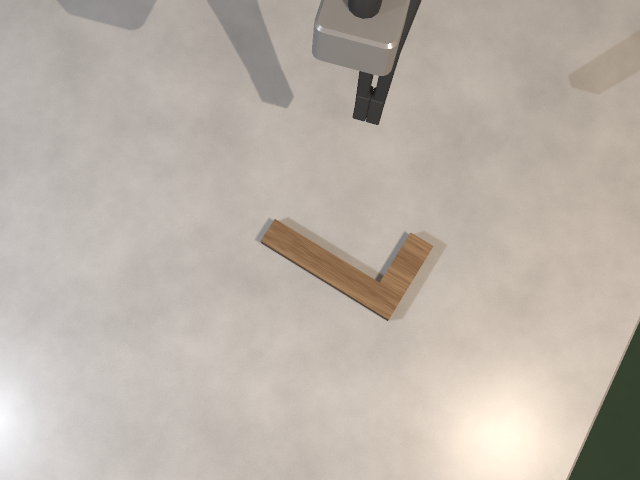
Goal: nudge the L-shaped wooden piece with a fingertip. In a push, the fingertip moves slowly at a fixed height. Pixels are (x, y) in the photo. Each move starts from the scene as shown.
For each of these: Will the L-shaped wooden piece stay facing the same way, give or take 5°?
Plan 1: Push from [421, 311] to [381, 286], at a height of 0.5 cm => Yes.
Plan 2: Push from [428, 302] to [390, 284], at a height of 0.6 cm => Yes.
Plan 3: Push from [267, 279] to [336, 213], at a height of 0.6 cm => No.
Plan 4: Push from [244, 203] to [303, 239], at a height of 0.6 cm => Yes.
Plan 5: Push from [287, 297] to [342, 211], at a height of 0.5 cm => No.
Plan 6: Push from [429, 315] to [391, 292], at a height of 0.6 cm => Yes.
